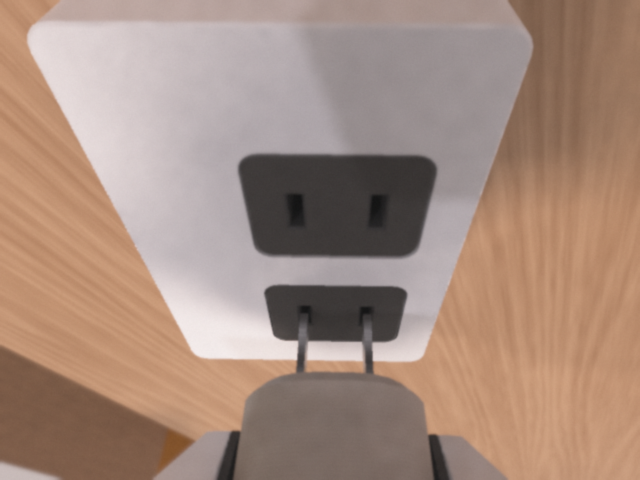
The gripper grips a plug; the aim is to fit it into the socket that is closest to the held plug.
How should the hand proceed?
It's lined up and straight, so slide it straight in.

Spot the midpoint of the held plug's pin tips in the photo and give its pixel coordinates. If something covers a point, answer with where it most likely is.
[335, 320]

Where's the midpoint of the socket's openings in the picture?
[335, 316]

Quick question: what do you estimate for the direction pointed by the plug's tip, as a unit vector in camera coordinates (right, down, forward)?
[0.02, -0.75, 0.66]

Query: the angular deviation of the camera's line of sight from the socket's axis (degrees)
59.2 degrees

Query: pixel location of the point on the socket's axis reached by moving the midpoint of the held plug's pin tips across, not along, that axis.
[335, 321]

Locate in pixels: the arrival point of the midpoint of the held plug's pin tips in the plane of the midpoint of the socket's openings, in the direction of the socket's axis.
[335, 315]

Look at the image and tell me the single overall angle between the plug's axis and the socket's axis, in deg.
0.2 degrees
